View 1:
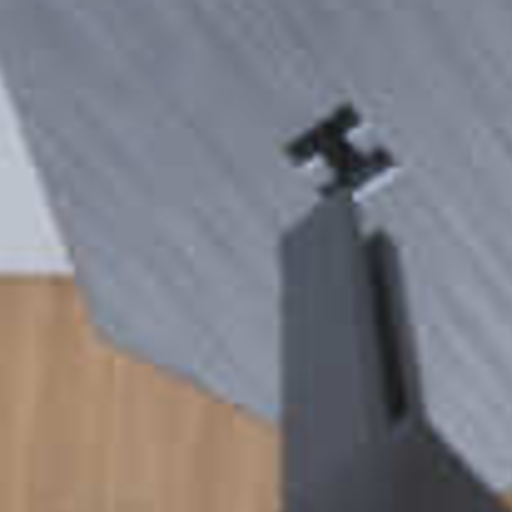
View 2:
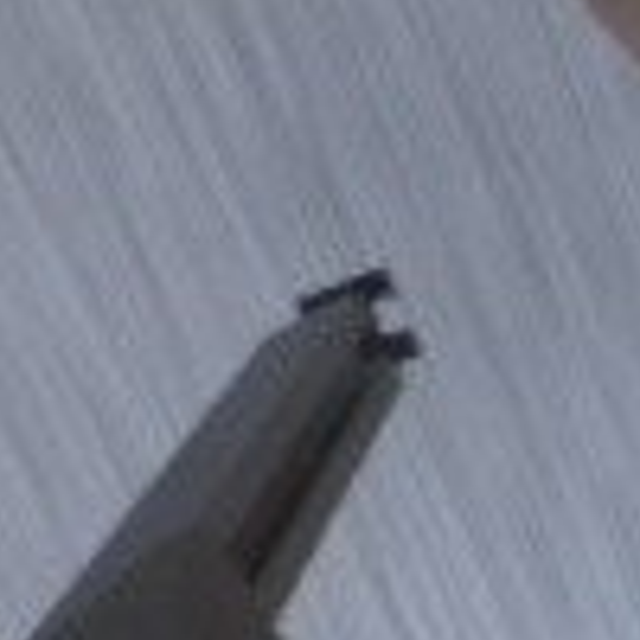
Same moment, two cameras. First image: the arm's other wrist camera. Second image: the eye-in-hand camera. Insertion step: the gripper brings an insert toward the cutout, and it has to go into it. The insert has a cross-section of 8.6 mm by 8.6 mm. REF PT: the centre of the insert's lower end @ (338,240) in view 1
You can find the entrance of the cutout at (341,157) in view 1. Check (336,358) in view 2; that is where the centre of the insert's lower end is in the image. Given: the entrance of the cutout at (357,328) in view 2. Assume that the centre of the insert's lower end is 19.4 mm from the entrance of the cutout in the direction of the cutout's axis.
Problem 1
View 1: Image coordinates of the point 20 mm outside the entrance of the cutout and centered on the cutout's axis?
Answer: (348,215)

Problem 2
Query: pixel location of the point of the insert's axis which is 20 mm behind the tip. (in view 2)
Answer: (287,433)

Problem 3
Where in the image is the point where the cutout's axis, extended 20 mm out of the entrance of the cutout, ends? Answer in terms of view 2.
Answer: (315,391)

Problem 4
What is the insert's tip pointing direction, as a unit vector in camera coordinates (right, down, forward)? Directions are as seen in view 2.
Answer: [0.13, -0.42, 0.90]

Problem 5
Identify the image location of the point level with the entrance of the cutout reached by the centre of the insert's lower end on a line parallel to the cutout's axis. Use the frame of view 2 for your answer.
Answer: (375,299)

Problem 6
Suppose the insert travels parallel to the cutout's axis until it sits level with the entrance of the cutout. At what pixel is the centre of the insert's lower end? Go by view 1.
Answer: (333,183)

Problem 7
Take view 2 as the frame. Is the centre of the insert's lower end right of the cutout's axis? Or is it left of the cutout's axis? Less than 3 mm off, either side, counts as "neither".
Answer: neither

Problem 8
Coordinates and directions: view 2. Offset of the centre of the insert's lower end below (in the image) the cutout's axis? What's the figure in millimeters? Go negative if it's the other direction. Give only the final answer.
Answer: -2.7

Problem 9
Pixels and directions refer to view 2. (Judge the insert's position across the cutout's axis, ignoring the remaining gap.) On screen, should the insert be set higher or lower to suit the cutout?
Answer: lower

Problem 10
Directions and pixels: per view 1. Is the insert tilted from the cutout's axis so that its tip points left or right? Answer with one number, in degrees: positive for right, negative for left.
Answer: 0
